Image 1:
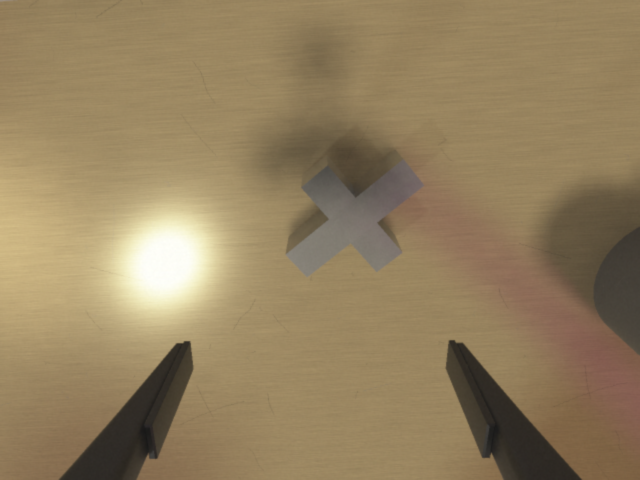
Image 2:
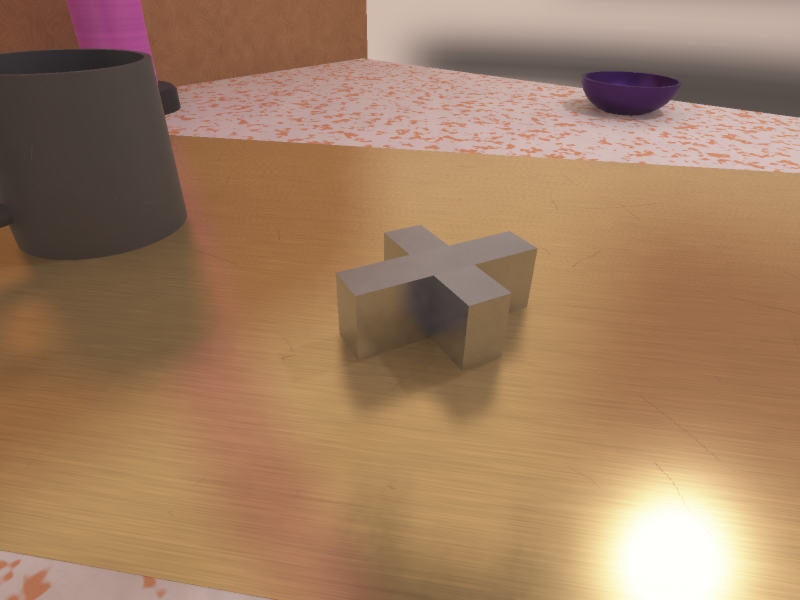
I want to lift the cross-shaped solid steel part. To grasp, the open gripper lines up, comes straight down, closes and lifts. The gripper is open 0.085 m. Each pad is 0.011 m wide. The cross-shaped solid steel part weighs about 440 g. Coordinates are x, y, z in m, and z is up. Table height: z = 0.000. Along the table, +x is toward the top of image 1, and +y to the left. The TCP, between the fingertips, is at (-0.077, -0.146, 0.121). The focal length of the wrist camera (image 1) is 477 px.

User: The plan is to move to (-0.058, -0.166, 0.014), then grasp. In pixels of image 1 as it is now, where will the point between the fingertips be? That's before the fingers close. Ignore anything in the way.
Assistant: (357, 205)

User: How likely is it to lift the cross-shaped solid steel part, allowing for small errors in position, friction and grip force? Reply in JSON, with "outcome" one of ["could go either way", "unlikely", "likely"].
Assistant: {"outcome": "likely"}
